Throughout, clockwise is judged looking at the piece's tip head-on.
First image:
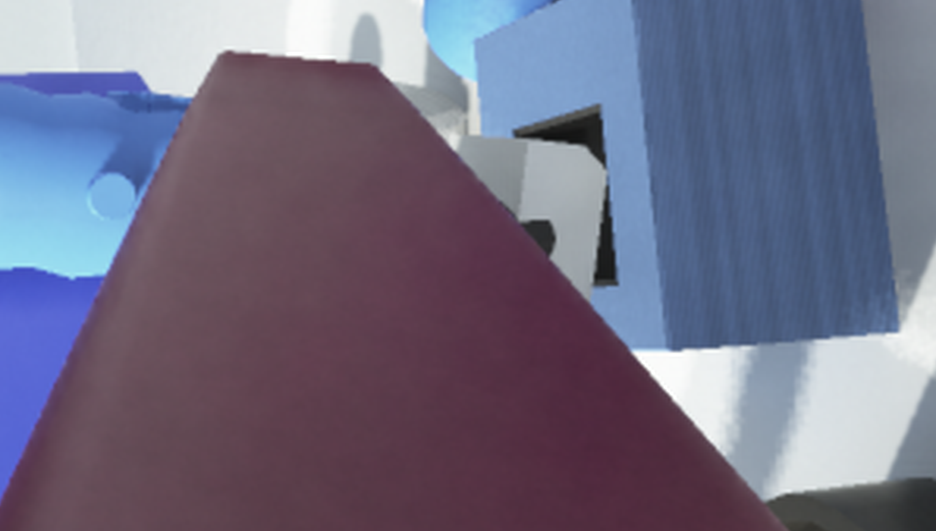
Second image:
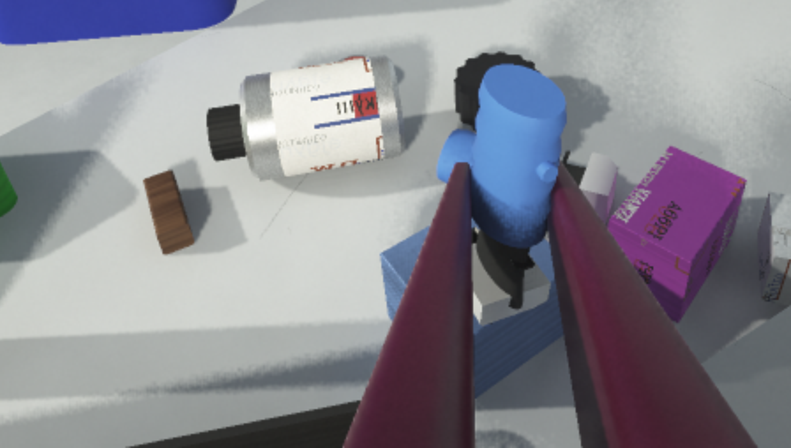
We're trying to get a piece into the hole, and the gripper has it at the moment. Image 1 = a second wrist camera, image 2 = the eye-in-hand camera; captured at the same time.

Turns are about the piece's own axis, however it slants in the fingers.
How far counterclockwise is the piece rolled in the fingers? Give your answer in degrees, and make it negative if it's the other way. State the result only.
-26

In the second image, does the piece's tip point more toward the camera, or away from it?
away
